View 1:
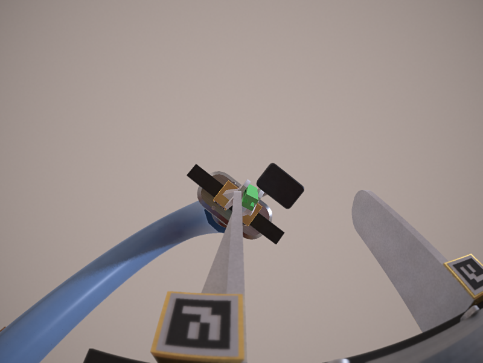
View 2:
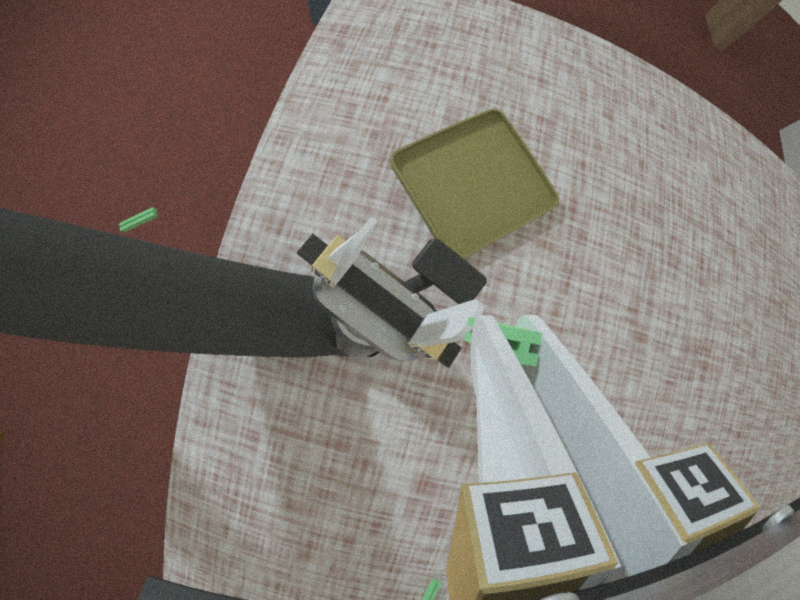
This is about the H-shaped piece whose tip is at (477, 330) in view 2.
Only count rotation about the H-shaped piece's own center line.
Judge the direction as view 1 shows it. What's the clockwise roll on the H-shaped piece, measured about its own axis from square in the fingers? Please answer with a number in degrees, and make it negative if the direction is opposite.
-10.4
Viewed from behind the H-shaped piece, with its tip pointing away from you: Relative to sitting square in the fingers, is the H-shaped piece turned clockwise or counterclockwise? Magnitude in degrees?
clockwise, 10.4°
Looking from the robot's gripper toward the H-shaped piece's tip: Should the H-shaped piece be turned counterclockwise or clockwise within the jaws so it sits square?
counterclockwise
